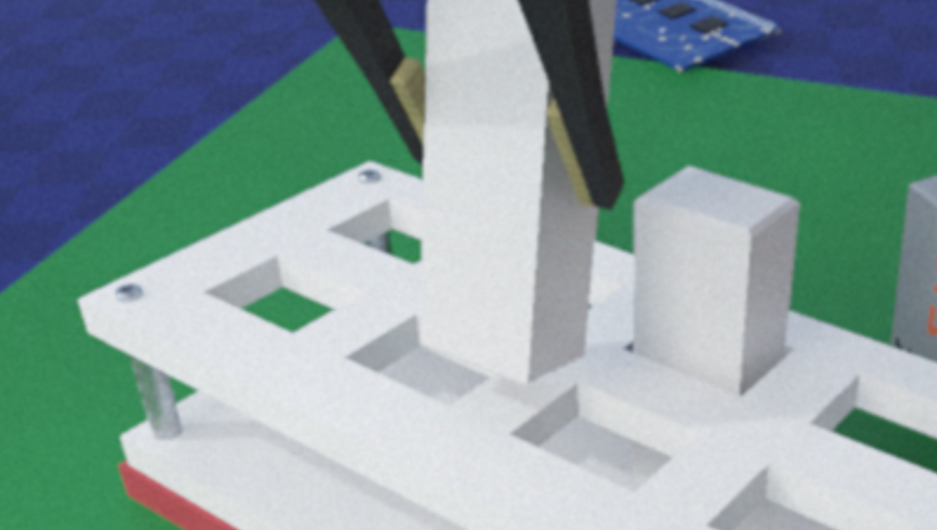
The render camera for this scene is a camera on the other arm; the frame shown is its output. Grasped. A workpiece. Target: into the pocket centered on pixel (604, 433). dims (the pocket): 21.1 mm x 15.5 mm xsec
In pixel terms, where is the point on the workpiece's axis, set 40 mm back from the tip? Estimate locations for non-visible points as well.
(519, 59)
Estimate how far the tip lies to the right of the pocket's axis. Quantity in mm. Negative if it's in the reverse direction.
-14
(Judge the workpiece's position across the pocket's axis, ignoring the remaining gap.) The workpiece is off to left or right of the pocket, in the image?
Left
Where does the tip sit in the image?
(502, 354)
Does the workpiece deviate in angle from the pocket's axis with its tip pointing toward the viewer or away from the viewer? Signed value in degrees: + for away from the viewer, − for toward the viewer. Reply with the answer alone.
-10
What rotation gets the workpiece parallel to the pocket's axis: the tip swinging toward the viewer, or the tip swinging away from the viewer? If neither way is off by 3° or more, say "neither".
away
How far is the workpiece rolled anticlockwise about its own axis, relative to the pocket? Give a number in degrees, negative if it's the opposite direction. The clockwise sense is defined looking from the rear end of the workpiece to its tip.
2
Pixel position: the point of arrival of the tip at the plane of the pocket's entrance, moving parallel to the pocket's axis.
(505, 393)
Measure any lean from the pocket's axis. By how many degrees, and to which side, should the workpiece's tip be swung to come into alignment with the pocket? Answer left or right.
6 degrees, right
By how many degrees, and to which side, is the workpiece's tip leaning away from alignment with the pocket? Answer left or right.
6 degrees, left
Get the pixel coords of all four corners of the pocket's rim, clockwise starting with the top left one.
(508, 434), (578, 381), (700, 433), (634, 492)
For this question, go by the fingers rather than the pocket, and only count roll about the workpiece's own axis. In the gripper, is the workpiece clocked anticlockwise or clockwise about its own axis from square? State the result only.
clockwise
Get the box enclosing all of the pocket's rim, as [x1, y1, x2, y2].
[508, 381, 700, 492]
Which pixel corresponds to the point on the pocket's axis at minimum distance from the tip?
(604, 394)
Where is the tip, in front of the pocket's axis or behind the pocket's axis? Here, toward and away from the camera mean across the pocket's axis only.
behind
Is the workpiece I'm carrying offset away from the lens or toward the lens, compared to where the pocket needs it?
It's offset away from the lens.
